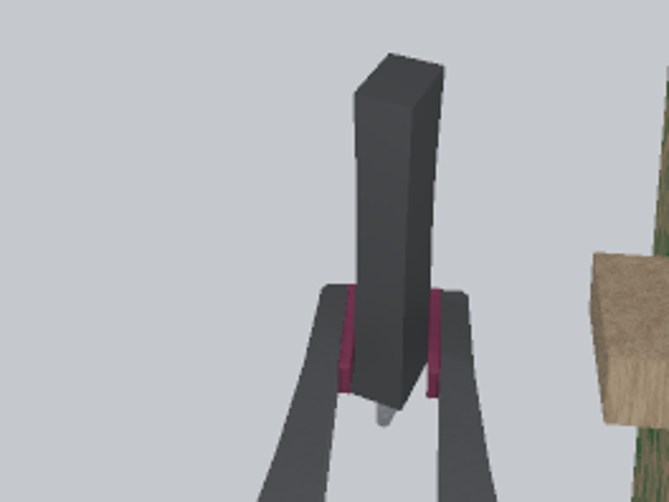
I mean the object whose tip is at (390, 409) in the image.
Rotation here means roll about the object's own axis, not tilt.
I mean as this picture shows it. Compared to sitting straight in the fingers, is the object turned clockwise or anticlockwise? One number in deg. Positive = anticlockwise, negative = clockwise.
-20

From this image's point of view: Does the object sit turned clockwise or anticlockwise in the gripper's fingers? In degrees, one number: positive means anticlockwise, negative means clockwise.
-20

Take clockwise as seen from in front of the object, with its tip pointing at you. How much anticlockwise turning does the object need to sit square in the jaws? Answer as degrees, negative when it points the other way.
-20

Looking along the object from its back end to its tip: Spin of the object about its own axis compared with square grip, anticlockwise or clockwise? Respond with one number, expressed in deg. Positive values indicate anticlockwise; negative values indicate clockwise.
-20
